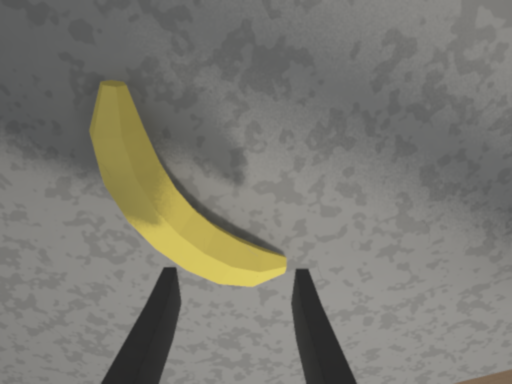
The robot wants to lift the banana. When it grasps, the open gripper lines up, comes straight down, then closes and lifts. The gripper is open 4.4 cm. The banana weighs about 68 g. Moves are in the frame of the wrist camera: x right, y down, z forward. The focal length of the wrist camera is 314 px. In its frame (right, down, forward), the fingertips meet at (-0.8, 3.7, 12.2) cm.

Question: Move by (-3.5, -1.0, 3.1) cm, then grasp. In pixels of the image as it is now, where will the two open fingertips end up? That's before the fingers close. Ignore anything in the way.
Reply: (122, 246) and (213, 248)

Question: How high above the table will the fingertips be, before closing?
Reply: 3.3 cm

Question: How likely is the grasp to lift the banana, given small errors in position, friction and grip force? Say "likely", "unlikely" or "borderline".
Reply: unlikely

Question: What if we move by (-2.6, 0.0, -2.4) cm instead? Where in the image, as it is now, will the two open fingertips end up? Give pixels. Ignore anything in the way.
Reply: (76, 309) and (219, 310)

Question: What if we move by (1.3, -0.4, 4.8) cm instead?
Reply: (225, 251) and (306, 252)

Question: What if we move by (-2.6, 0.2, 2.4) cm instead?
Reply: (135, 275) and (231, 276)

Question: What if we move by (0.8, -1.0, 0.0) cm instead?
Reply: (200, 259) and (314, 261)

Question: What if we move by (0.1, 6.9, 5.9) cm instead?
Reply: (206, 376) and (283, 376)

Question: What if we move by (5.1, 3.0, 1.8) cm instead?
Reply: (303, 341) and (401, 341)
